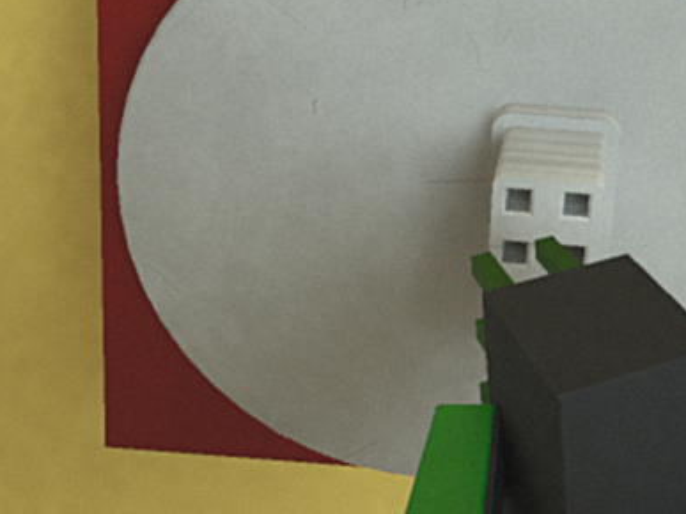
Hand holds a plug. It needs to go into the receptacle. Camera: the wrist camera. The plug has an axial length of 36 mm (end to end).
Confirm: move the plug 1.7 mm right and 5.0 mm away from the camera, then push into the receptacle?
No. Swing the plug's tail end 24° left and 10° away from the camera, pivoting on its leading end. Turn it 6° clockwise, as seen from its tail end. Then make that move, and push it straight in.

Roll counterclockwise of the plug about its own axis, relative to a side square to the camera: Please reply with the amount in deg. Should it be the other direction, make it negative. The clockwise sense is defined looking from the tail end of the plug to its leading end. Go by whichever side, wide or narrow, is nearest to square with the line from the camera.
-28
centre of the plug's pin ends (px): [518, 348]
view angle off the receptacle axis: 33°
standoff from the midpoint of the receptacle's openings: 21.8 mm
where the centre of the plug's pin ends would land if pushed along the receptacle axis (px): [533, 248]
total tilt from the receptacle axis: 26°
